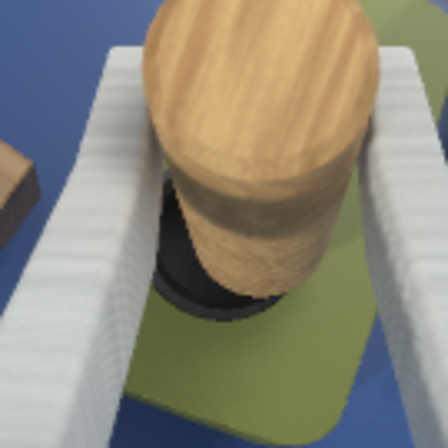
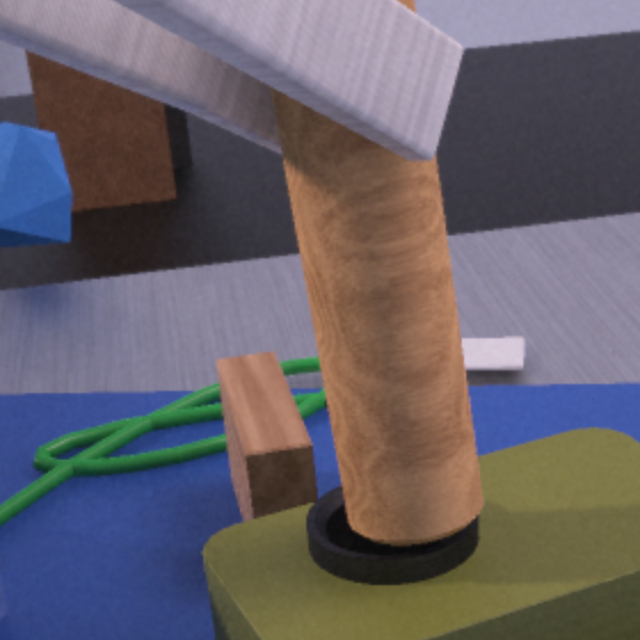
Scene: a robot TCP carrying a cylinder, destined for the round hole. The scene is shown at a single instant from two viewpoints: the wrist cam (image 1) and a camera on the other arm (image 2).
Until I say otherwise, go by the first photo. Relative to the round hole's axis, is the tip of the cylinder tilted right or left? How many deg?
7° right
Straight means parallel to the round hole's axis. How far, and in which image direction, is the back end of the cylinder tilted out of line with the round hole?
7° to the left
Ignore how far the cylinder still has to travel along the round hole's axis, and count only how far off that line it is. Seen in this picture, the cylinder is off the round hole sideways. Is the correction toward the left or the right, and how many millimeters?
Toward the left, 7.1 mm
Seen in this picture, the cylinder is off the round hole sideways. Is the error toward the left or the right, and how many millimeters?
Toward the right, 7.1 mm
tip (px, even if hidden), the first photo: (260, 231)
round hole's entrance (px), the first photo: (224, 232)
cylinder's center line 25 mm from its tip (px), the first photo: (260, 208)
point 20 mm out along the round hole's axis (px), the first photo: (235, 214)
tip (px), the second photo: (417, 518)
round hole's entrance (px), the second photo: (391, 514)
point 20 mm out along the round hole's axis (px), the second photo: (385, 426)
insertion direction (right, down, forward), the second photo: [0.06, 0.88, 0.47]
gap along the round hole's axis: 1.6 mm
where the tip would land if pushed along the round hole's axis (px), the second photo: (417, 525)
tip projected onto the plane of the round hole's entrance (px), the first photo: (259, 232)
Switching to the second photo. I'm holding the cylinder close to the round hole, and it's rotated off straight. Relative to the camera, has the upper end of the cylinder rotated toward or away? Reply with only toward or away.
away
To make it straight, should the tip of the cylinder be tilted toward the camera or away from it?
The tip should be tilted 5° away from the camera.
